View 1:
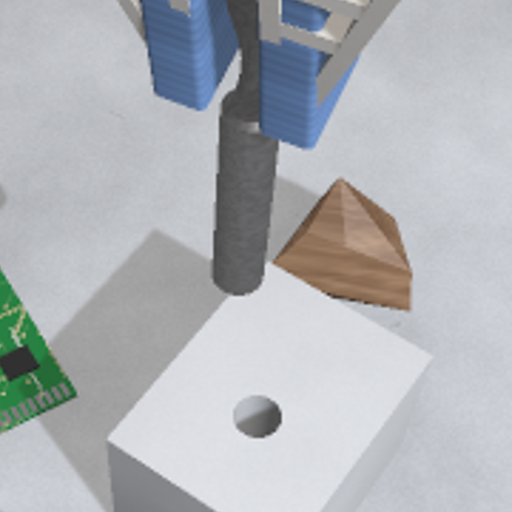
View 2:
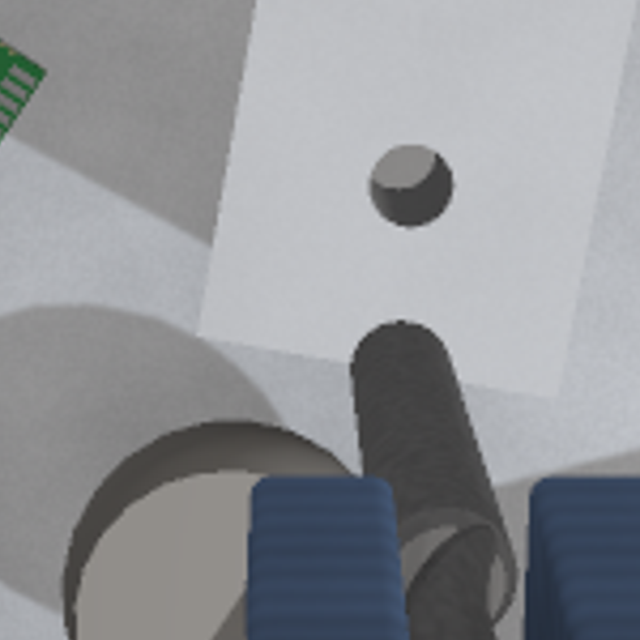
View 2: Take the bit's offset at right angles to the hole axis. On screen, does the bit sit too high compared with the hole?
No
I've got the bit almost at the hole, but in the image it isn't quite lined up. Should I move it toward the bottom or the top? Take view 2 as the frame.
top
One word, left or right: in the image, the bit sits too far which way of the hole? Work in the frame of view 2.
left
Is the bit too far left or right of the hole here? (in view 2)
left
